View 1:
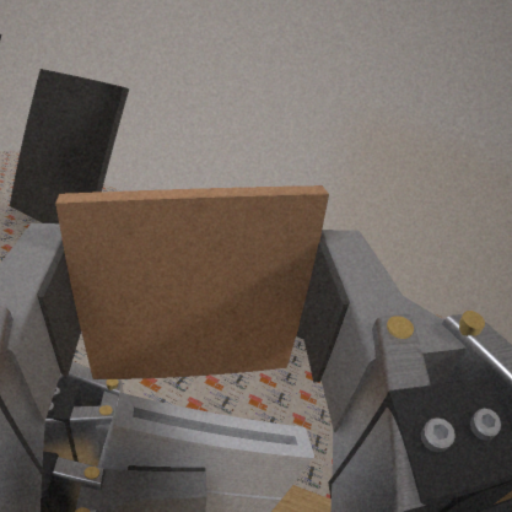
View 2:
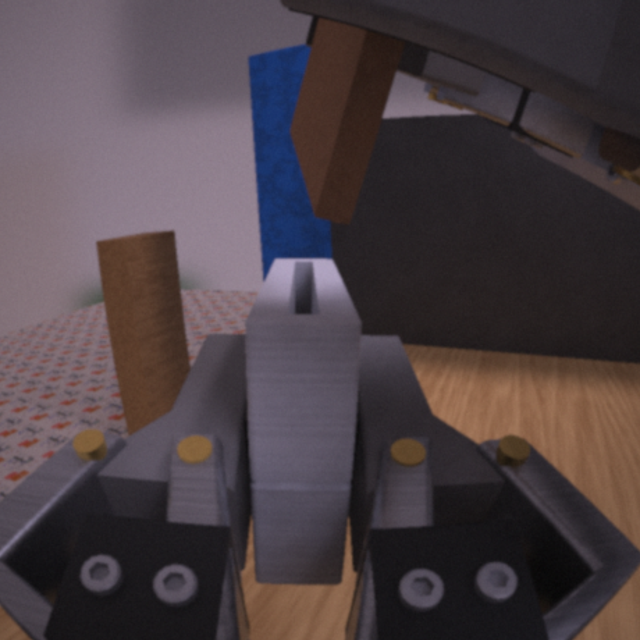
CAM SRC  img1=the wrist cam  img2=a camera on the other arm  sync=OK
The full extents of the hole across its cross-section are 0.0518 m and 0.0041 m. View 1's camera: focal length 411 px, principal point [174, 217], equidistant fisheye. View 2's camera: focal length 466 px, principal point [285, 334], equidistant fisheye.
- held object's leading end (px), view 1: [191, 371]
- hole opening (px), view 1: [219, 429]
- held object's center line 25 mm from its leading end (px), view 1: [193, 303]
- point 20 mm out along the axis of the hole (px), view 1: [244, 381]
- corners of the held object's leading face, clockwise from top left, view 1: [94, 369], [283, 358], [286, 368], [93, 380]
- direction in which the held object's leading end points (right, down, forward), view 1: [0.01, 0.85, 0.52]
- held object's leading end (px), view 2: [308, 162]
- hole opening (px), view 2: [303, 279]
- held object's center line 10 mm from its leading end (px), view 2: [326, 96]
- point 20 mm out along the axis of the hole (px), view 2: [304, 169]
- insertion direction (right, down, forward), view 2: [0.00, 0.96, 0.28]
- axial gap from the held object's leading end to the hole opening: 20.0 mm
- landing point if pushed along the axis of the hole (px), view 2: [308, 296]
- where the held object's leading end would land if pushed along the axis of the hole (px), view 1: [170, 421]
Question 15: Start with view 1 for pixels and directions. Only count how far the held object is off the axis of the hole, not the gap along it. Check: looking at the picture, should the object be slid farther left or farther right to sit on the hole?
Farther right
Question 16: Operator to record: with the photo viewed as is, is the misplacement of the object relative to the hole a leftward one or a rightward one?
Leftward
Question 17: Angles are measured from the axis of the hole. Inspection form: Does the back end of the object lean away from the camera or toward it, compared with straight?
The back end leans 19° toward the camera.
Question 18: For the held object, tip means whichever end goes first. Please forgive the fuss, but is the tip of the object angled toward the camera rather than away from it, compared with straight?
No
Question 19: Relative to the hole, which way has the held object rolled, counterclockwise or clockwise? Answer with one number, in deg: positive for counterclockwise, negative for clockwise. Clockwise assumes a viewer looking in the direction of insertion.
6
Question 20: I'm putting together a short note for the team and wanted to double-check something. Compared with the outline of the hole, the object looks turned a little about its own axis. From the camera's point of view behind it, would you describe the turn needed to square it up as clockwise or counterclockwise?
Clockwise
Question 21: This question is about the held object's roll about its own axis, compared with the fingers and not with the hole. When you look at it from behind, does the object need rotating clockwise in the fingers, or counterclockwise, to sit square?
clockwise
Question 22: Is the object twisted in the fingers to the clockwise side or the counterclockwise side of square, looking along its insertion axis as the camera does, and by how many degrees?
the counterclockwise side, 6 degrees
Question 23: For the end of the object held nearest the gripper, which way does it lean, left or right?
left
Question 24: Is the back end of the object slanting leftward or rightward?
It slants leftward.
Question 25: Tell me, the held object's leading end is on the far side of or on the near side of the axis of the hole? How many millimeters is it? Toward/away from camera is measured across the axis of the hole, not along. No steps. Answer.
5.5 mm to the near side
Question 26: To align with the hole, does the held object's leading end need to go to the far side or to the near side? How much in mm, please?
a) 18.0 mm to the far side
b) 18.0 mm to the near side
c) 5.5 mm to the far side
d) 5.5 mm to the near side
c
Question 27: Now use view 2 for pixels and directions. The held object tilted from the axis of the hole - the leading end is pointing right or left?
left
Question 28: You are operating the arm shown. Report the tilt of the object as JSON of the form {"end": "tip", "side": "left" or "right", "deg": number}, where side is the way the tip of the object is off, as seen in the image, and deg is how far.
{"end": "tip", "side": "left", "deg": 14}
